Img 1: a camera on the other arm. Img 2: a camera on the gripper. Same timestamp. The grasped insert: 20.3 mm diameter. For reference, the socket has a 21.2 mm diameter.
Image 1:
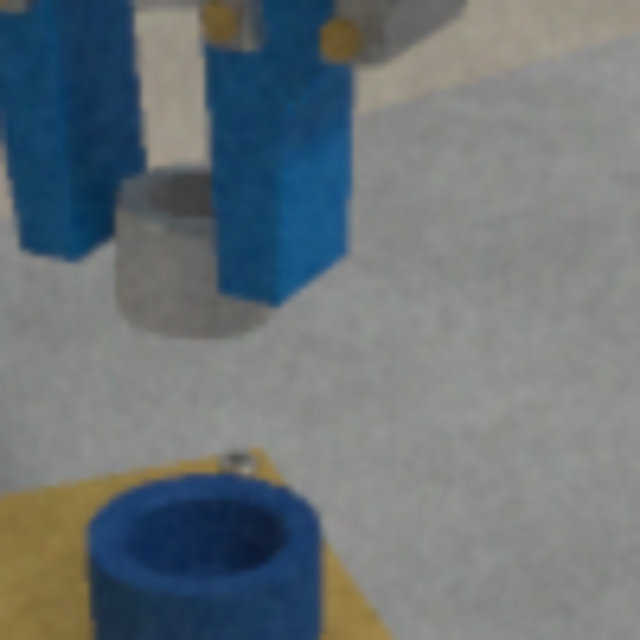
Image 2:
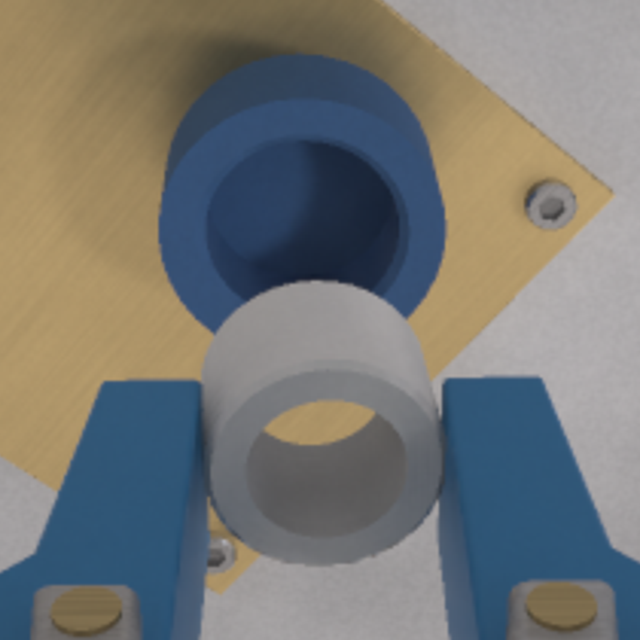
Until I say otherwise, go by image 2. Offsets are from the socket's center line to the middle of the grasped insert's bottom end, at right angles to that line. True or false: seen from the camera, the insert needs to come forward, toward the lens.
False
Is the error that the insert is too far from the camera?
No
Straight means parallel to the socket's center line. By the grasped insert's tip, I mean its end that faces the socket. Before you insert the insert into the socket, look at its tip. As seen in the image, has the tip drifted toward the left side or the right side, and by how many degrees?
The left side, 3 degrees
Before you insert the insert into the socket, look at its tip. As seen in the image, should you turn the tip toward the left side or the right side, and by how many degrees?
The right side, 3 degrees
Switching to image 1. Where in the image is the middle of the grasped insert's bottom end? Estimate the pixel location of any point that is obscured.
(198, 302)
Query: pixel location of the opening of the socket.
(203, 531)
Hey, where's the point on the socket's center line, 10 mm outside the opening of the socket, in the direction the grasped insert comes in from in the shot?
(200, 465)
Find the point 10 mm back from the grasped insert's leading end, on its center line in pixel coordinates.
(197, 229)
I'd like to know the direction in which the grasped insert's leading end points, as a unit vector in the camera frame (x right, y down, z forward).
[-0.05, 0.84, 0.55]
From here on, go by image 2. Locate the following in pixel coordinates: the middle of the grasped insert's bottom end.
(313, 381)
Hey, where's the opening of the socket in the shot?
(302, 235)
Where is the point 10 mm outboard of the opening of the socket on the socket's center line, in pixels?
(305, 276)
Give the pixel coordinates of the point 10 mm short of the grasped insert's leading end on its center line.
(322, 440)
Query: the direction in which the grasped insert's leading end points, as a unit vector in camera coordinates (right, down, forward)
[-0.09, -0.47, 0.88]
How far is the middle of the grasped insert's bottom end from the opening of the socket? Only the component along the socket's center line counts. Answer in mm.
33 mm
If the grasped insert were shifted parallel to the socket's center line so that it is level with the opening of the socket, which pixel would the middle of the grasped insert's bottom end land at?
(305, 228)
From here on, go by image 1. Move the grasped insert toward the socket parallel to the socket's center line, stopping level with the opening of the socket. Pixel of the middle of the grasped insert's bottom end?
(208, 529)
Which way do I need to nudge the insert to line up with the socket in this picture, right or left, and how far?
Left, 1 mm
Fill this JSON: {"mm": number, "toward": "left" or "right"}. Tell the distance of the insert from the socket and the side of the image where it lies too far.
{"mm": 1, "toward": "right"}
